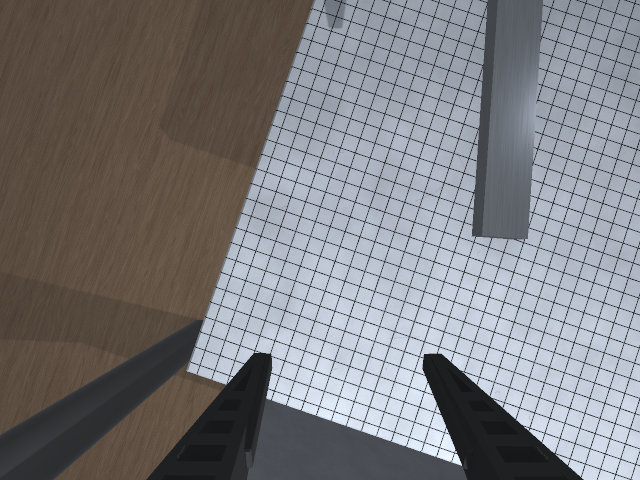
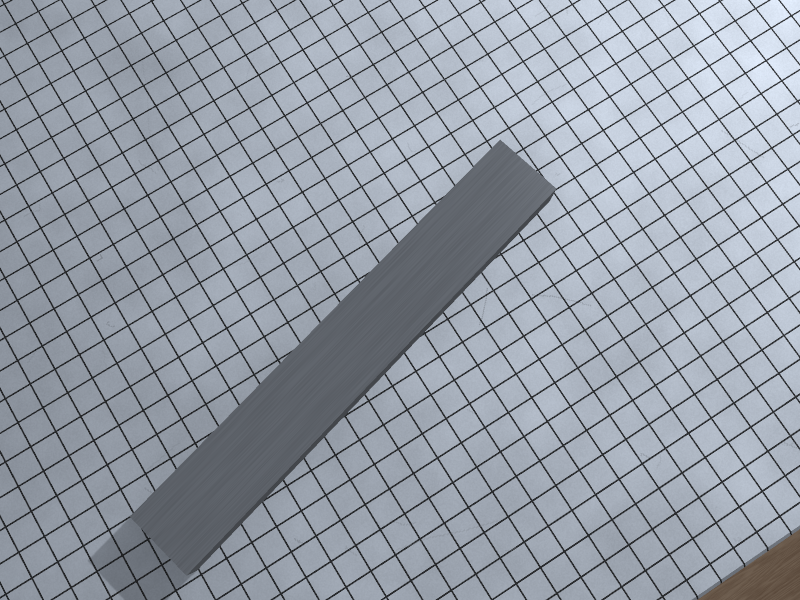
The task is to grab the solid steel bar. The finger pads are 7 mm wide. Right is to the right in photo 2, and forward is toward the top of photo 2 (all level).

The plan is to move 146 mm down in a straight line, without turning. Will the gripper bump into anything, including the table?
No.
